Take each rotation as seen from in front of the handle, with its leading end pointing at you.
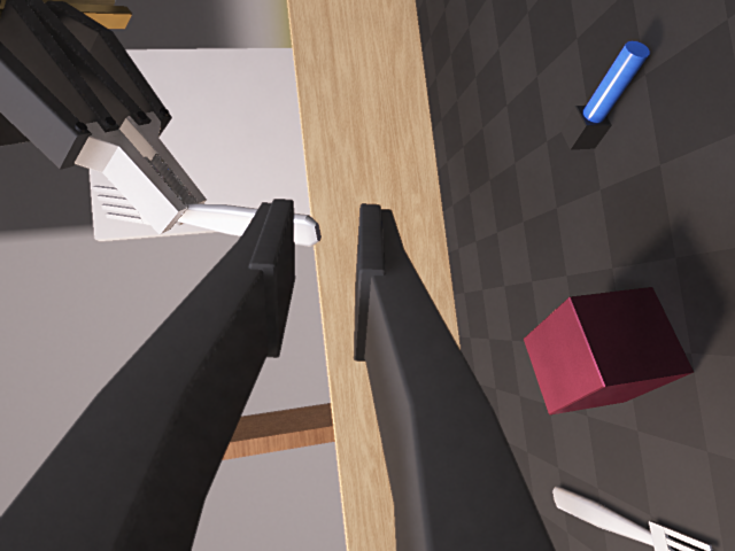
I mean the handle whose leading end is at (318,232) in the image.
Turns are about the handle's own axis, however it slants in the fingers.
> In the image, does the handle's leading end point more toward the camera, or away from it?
toward
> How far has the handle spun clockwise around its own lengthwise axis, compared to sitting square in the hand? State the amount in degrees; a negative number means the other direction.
-11
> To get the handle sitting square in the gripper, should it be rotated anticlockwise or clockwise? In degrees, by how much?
clockwise, 11°
